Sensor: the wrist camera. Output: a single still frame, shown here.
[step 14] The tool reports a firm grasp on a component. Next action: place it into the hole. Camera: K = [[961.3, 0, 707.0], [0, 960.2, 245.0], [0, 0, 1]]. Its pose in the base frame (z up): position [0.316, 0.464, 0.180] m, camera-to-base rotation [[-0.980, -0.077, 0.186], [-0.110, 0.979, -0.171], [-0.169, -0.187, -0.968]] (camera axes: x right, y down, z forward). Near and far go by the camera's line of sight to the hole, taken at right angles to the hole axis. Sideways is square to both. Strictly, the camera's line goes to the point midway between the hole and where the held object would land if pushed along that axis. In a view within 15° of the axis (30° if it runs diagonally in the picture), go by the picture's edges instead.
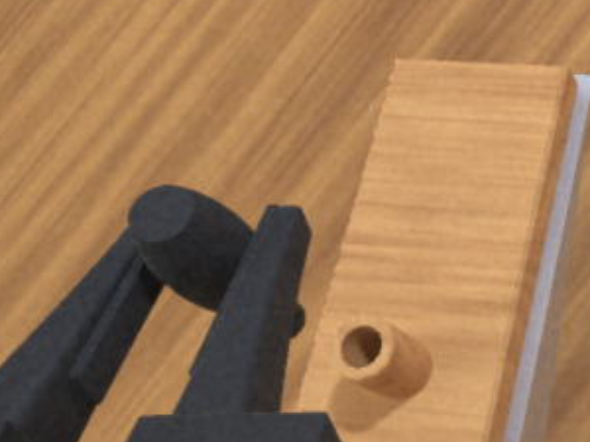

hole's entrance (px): (360, 346)
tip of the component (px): (283, 321)
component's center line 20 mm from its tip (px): (215, 260)
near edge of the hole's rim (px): (377, 355)
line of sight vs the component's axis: 31°
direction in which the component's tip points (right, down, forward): [0.00, 0.43, 0.90]

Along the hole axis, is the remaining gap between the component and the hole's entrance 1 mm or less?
no
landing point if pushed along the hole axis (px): (372, 367)
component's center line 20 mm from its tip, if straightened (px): (189, 272)

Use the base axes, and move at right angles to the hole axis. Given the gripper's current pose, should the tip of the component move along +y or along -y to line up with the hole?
-y

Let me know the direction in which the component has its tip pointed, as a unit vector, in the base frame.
[0.13, 0.26, -0.96]

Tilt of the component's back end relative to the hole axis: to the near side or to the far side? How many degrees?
near side, 6°

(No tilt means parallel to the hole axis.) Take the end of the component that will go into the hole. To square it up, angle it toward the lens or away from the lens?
Toward the lens

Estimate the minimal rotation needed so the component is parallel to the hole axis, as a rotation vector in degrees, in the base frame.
[-5, 7, 1]

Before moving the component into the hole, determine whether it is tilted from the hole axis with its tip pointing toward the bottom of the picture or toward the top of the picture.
down

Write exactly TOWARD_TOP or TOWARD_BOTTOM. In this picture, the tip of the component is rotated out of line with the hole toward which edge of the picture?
TOWARD_BOTTOM

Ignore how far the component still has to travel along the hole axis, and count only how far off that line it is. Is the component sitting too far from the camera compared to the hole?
No

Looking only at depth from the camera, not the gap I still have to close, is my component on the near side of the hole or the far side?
It's on the near side.
